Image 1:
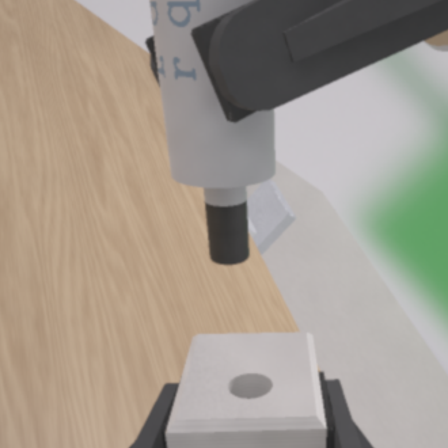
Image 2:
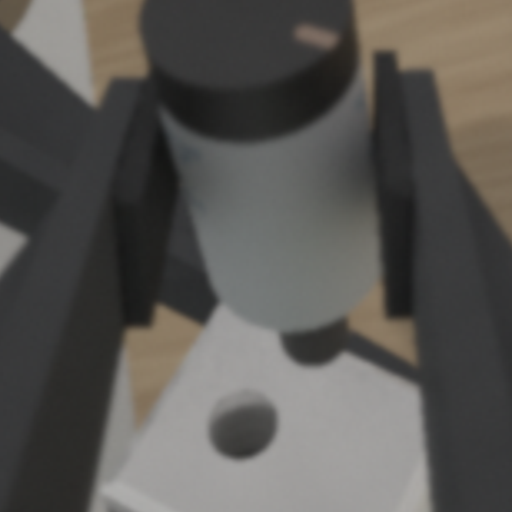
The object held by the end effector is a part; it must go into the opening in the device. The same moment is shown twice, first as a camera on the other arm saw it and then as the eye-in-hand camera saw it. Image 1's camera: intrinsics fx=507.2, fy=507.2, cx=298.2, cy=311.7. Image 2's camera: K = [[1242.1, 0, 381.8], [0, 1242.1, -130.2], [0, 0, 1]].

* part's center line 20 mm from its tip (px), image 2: [284, 190]
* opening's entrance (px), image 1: [250, 385]
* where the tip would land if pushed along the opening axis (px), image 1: [236, 359]
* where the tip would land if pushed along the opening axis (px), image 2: [325, 433]
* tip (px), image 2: [315, 336]
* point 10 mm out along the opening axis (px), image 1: [247, 326]
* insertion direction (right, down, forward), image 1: [0.00, 0.90, 0.44]
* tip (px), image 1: [229, 257]
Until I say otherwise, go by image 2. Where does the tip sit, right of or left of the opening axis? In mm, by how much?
7.4 mm right
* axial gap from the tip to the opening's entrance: 17.8 mm
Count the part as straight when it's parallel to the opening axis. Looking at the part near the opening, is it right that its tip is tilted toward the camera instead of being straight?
Yes
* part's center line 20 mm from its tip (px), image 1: [219, 113]
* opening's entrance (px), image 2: [242, 424]
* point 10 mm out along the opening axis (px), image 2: [232, 371]
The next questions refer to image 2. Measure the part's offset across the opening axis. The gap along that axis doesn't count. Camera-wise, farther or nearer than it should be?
Nearer
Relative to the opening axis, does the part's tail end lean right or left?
left
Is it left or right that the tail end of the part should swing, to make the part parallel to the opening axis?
right
